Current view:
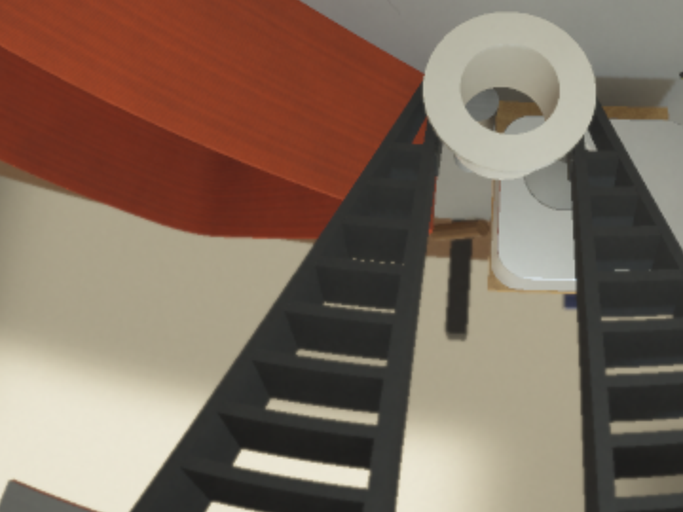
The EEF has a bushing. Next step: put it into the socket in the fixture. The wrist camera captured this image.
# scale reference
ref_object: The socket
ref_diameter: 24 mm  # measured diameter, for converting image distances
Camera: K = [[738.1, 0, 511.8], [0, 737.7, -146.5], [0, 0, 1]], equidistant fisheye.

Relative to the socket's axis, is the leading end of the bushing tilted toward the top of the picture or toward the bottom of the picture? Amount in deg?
0 deg
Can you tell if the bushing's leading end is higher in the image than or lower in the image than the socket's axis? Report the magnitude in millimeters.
13.6 mm lower
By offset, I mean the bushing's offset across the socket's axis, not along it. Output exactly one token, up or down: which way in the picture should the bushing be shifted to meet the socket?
up
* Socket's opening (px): [563, 172]
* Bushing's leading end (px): [502, 126]
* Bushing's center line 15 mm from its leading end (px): [507, 101]
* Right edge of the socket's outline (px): [600, 172]
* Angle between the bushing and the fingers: 62 deg
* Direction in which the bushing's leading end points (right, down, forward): [-0.08, 0.64, 0.77]
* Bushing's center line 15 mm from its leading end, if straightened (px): [508, 101]
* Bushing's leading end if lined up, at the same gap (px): [619, 69]
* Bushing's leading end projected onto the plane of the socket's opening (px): [482, 212]
